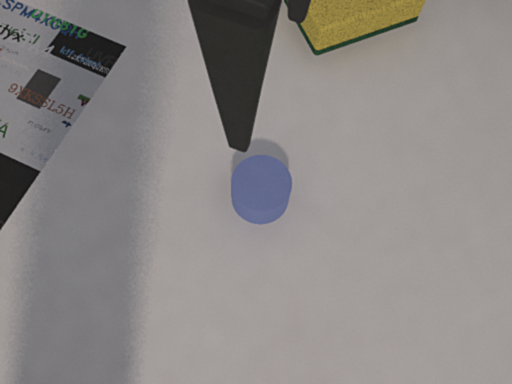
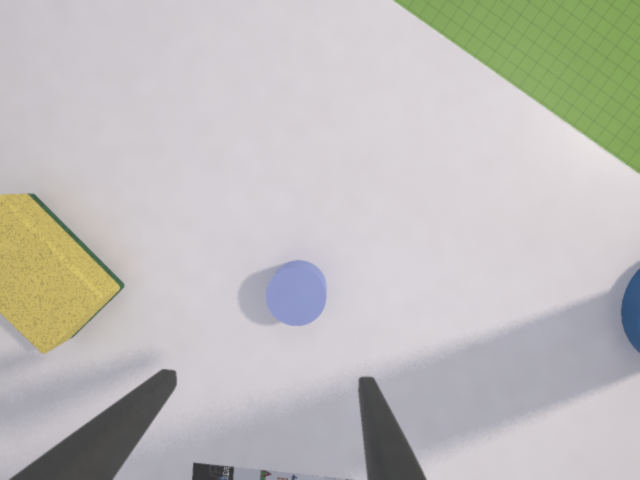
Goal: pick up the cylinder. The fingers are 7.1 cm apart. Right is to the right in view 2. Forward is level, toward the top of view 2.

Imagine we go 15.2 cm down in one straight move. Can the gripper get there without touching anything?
No.
